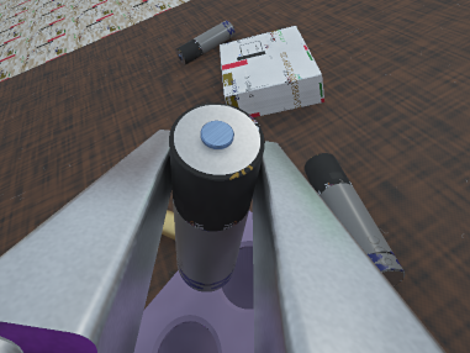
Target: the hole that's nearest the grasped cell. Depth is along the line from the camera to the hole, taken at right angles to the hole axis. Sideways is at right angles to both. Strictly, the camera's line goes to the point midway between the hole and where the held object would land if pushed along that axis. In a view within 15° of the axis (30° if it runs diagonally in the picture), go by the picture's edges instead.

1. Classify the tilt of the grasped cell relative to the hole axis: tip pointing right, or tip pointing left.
left

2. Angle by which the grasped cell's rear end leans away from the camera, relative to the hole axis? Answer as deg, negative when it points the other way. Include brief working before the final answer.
Tip at (206, 258)
50 mm back along its center line: (212, 184)
If it were straight, that would be at (156, 171)
The difference has a component of 32.6 px toward the camera
At about 2.87 px/mm, that's 32.6 / 2.87 = 11.4 mm
Its rear end leans asin(11.4 / 50) = 13° that way, so its tip points away from the camera
Final answer: -13
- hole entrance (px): (247, 274)
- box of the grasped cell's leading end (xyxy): [176, 229, 235, 292]
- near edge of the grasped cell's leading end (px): (218, 289)
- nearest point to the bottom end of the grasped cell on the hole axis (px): (237, 249)
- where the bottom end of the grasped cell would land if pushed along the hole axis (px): (219, 282)
